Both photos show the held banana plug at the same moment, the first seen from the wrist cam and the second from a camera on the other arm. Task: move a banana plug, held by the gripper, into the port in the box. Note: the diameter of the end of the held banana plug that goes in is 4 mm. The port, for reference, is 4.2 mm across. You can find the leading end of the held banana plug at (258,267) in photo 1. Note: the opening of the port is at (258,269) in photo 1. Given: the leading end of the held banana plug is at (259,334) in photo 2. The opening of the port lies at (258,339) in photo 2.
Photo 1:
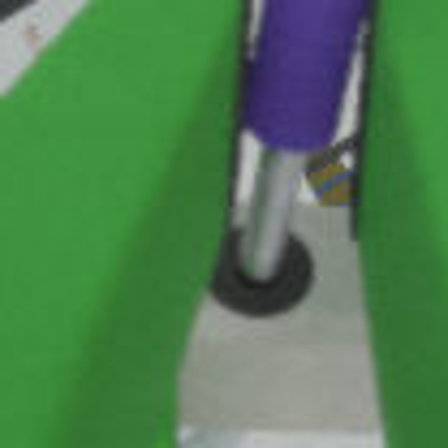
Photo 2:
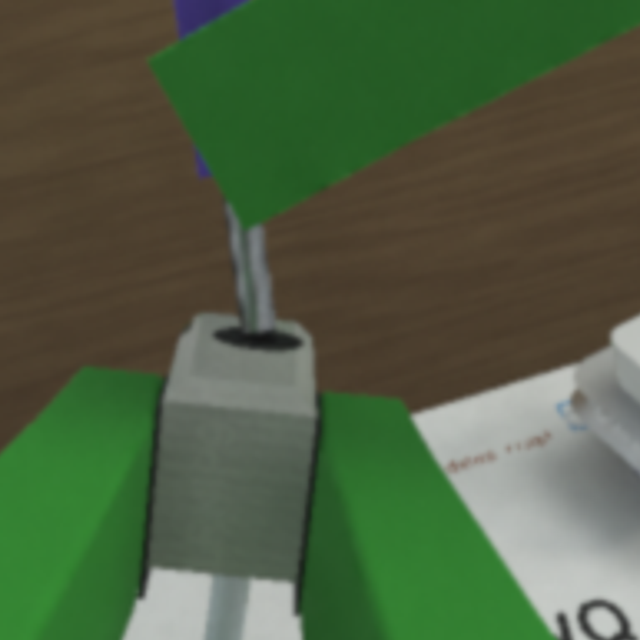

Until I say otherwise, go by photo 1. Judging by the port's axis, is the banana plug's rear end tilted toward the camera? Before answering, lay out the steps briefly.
If it were straight, the banana plug would be seen about 31° from end-on
It's seen about 45° from end-on
Its rear end leans 45 - 31 = 14° away from the camera, so its leading end points toward the camera
Answer: No
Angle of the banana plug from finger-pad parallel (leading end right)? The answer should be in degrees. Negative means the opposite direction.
-5
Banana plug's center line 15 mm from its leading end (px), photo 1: (284,145)
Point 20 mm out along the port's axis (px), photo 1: (266,146)
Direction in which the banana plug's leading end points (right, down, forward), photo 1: [-0.13, 0.85, 0.50]
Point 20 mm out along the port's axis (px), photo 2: (276,159)
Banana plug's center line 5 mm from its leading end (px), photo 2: (253,289)
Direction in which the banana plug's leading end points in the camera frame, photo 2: [0.14, 0.99, 0.04]
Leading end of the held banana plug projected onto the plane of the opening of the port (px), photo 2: (259,339)
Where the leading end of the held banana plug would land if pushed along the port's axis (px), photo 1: (258,270)
